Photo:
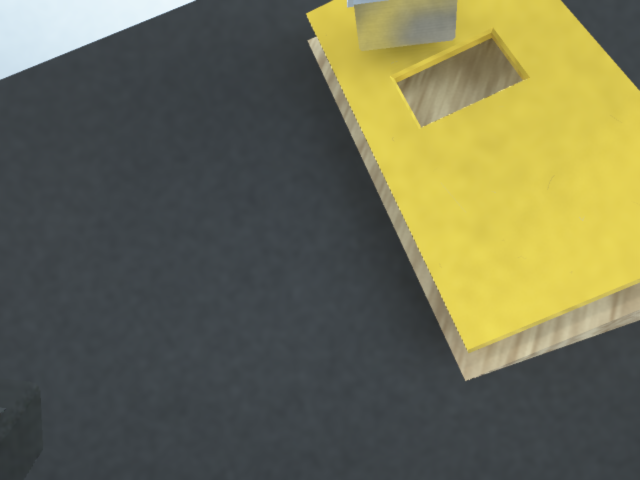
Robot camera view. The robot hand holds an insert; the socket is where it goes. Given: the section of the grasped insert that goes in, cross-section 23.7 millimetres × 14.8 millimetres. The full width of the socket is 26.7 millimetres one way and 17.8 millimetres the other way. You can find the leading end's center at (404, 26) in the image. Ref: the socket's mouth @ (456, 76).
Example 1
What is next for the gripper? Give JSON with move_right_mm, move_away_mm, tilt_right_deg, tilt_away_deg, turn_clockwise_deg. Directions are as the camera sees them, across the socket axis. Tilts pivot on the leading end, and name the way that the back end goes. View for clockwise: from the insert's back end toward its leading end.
{"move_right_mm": 10.3, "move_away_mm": -16.7, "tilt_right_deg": -8, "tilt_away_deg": -2, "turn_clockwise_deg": -18}

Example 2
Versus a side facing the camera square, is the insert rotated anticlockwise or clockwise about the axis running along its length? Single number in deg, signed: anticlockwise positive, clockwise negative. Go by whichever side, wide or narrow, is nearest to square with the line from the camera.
2.5
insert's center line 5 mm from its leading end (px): (404, 10)
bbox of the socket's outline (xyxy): [393, 30, 525, 125]
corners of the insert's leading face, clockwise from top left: (360, 13), (446, 2), (452, 40), (362, 51)
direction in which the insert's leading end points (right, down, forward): [0.15, 0.49, 0.86]
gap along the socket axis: 4.3 mm
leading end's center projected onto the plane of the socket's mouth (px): (407, 38)
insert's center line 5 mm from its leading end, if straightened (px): (401, 11)
